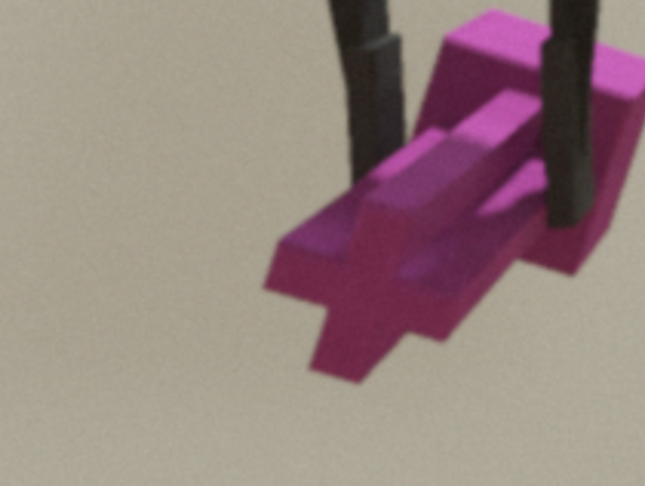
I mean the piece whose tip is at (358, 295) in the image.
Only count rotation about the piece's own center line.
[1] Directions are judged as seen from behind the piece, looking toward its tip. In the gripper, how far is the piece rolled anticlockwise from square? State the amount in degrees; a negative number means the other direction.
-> 20
